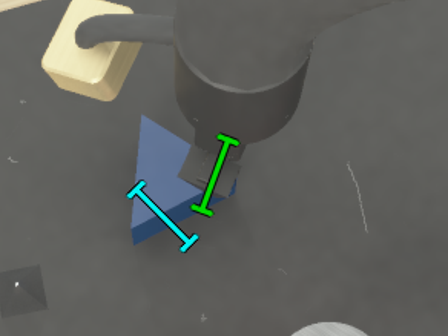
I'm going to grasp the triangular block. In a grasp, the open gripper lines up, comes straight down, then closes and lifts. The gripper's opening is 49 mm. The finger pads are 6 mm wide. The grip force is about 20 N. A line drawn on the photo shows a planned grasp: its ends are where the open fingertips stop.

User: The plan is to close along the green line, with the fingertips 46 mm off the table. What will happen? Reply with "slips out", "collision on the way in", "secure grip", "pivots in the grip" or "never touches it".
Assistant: never touches it
